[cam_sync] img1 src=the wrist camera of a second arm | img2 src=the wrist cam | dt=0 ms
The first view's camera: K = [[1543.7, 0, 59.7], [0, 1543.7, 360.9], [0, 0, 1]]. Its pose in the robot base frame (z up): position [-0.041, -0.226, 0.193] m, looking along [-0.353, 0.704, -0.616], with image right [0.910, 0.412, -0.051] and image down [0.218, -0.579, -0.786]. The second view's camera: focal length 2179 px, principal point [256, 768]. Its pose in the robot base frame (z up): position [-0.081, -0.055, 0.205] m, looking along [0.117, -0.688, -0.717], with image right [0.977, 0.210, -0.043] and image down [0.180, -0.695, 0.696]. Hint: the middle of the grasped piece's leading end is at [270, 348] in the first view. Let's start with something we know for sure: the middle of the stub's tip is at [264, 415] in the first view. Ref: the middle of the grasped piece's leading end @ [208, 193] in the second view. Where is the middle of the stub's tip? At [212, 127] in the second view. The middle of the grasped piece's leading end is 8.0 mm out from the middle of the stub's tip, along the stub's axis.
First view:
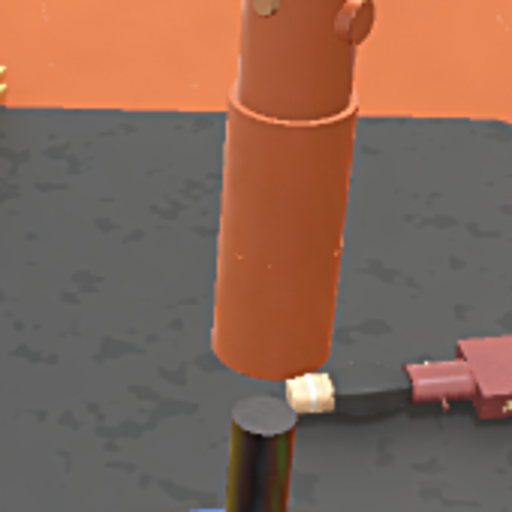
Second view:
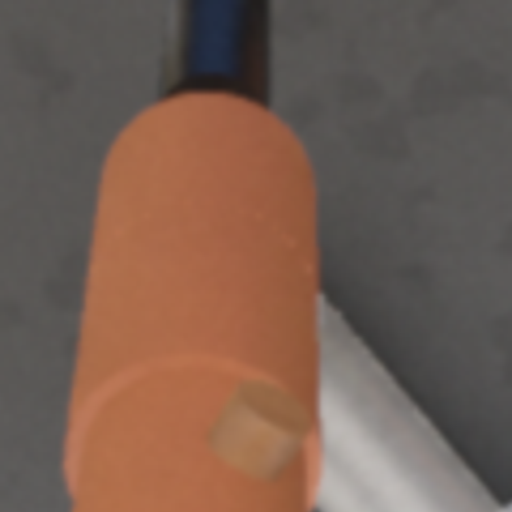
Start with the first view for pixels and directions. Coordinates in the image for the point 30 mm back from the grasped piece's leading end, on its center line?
[296, 55]
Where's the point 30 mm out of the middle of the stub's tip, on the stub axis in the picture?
[289, 140]
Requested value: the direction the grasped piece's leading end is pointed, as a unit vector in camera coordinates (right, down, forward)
[0.00, 0.82, 0.57]
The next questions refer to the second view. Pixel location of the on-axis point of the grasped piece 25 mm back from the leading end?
[194, 451]
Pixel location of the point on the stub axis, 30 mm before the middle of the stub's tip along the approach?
[196, 415]
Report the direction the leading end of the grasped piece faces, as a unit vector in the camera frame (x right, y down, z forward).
[0.01, -0.65, 0.76]
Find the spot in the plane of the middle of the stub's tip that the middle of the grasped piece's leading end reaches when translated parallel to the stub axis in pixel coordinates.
[212, 127]
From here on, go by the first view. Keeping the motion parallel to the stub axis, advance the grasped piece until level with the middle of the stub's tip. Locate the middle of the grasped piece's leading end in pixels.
[264, 415]
